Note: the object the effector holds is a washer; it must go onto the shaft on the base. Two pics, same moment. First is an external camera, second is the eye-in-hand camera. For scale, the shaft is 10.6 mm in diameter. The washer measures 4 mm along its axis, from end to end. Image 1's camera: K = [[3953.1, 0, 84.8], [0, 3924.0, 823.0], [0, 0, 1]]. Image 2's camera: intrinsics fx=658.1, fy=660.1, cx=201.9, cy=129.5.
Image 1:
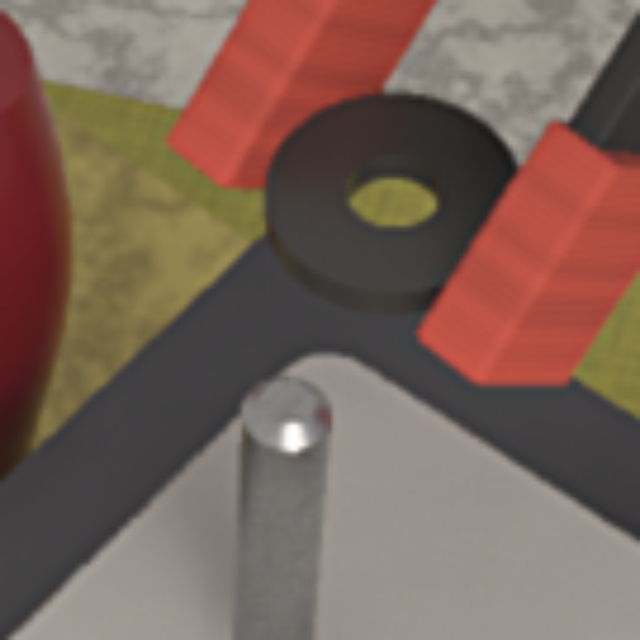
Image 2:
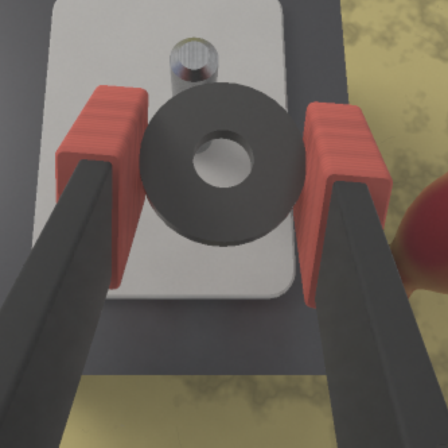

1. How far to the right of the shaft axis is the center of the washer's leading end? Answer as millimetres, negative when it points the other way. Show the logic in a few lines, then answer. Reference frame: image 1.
Bottom at [392, 214], shaft at [287, 403]
Gap along the axis ≈ 6.0 mm
Pushed straight on, it lands at [389, 247]
Its miss has a component of 89.5 px to the right
Scale that way ≈ 8.46 px/mm
Offset = 89.5 / 8.46 = 10.6 mm
Answer: 10.6
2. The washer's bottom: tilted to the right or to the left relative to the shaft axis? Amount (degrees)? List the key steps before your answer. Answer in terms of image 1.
Bottom at [392, 214]
10 mm back along its center line: [395, 159]
If it were straight, that would be at [397, 159]
The difference has a component of 2.7 px to the left
At about 8.6 px/mm, that's 2.7 / 8.6 = 0.3 mm
Its top leans asin(0.3 / 10) = 2° that way, so its bottom points to the right
Answer: 2 degrees right
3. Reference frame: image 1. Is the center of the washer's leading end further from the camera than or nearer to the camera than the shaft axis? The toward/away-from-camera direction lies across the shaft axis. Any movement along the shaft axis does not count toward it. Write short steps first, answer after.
Image 1: bottom at [392, 214], shaft at [287, 403]
Image 2: bottom at [221, 166], shaft at [194, 55]
Let g be the gap along the axis, d the offset away from image 1's camera, and s the offset to the right in image 1
s ≈ 10.6 mm
In image 1 it looks 23.0 mm out along the axis: 0.6 g + 0.8 d - 0.02 s = 23.0
In image 2 it looks -20.7 mm out along the axis: 0.45 g - 0.74 d - 0.51 s = -20.7
Solving: g = 6.1 mm, d = 24.4 mm
Answer: Further
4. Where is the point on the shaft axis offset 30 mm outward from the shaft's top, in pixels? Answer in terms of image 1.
[297, 239]
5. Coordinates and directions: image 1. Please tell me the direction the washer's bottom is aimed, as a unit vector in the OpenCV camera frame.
[0.04, 0.51, 0.86]
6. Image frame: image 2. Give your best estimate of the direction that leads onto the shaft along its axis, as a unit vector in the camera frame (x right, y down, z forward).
[-0.01, 0.35, 0.94]
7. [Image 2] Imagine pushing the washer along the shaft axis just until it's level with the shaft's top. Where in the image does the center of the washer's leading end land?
[220, 175]
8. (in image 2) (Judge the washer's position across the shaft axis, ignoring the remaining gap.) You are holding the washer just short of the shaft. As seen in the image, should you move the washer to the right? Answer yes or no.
No
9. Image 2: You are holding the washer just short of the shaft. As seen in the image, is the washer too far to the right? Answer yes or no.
Yes
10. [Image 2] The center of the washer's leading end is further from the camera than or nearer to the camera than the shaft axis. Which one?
Nearer
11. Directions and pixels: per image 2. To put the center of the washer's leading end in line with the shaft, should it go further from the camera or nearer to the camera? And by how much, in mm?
25.9 mm further
